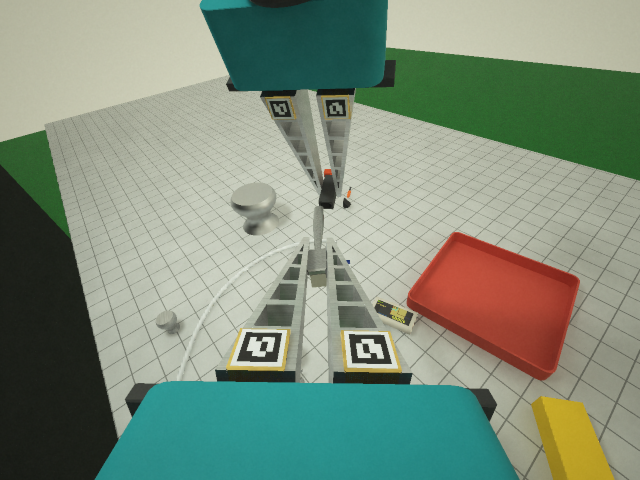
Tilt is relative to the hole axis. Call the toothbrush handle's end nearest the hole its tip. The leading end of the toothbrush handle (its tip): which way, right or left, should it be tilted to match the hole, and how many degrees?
Right, 4°
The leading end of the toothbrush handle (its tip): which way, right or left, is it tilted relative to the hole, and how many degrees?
Left, 4°
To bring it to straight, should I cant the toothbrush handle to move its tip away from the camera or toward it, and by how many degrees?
Tip toward the camera, 31°
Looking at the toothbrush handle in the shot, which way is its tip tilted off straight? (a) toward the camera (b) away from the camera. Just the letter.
b
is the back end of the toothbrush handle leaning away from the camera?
no
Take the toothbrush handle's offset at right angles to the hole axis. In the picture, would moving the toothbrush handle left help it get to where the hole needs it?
No
